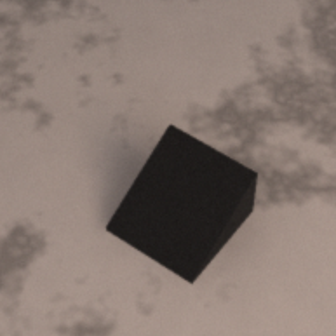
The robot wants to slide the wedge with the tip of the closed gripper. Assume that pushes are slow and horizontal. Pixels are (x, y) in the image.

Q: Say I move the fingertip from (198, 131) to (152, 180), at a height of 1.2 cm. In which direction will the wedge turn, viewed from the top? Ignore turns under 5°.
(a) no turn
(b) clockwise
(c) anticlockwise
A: c
